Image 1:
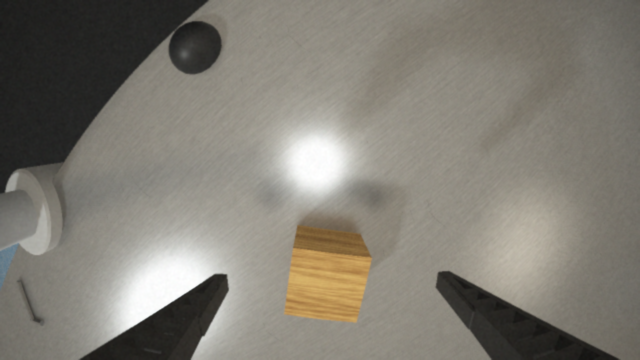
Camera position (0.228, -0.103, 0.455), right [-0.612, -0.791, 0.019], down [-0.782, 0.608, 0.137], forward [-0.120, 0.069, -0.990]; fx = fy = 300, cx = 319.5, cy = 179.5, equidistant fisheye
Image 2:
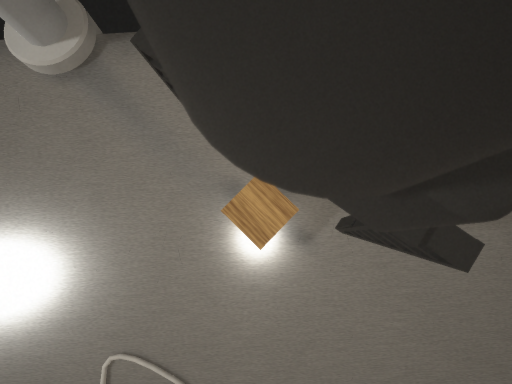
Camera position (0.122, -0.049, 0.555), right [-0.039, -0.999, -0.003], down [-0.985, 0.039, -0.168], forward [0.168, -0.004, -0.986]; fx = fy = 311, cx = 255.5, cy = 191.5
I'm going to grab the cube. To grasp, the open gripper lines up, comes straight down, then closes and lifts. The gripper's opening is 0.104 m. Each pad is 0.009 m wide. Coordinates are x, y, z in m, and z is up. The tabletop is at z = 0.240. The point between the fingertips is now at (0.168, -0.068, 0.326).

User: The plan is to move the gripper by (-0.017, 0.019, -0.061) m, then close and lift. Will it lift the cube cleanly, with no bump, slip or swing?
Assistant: Yes
